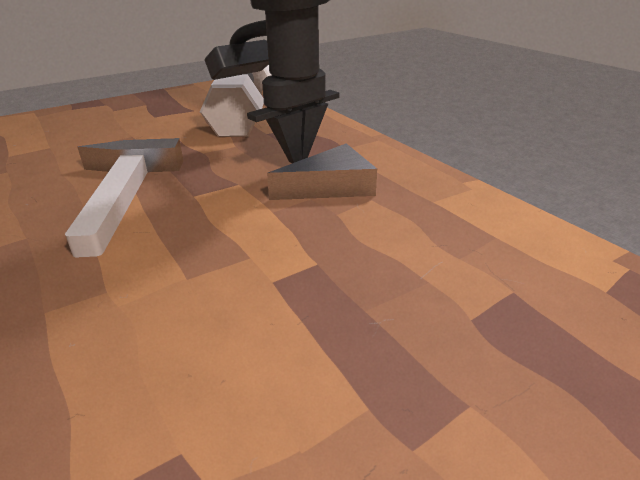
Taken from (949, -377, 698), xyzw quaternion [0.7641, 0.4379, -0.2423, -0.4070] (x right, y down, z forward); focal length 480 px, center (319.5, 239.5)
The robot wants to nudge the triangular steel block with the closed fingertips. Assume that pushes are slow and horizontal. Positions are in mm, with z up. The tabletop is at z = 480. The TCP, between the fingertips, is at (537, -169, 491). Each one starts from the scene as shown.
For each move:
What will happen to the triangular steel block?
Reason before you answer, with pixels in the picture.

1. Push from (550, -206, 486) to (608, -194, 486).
Center of mass: (331, 174)
Path: (271, 179) to (310, 200)
Looking along the push, its line passes 39 mm right of the center of mass.
Pushing on the right turns it counterclockwise.
Answer: It slides, and turns counterclockwise by about 45° (seen from above).

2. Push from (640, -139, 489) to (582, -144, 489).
Center of mass: (331, 174)
Path: (380, 197) to (341, 174)
Looking along the push, its line passes 15 mm right of the center of mass.
Pushing on the right turns it counterclockwise.
Answer: It slides, and turns counterclockwise by about 35° (seen from above).

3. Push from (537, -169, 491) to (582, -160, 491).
Center of mass: (331, 174)
Path: (298, 161) to (327, 175)
The line of the push goes through the center of mass.
That leaves almost no lever to turn it.
Answer: It slides along with almost no turn.

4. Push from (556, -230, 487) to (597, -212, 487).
Center of mass: (331, 174)
Path: (251, 186) to (287, 199)
Looking along the push, its line passes 54 mm right of the center of mass.
Pushing on the right turns it counterclockwise.
Answer: It slides, and turns counterclockwise by about 25° (seen from above).

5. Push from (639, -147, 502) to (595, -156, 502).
Center of mass: (331, 174)
Path: (372, 185) to (338, 170)
The line of the push goes through the center of mass.
The fingertip meets that side 39° from head-on, so it slides along it, and the force ends up right of the center of mass.
That turns it counterclockwise.
Answer: It slides, and turns counterclockwise by about 25° (seen from above).
